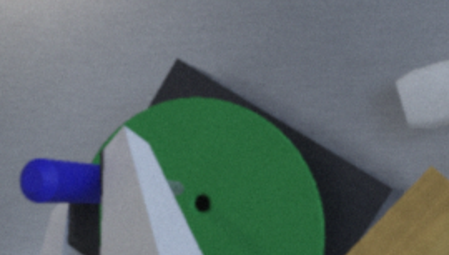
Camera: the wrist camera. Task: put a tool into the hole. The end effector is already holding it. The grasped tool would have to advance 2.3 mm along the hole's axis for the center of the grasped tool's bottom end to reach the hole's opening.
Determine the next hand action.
Shift the tool 3.8 mm toward the bottom of the picture and 4.1 mm to the near side. Then push it straight in.

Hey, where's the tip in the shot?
(184, 188)

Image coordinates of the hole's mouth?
(201, 203)

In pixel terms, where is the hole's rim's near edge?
(209, 203)

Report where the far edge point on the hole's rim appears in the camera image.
(192, 203)

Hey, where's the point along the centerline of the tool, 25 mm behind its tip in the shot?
(147, 186)

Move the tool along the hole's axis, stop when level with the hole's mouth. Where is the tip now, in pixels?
(186, 189)
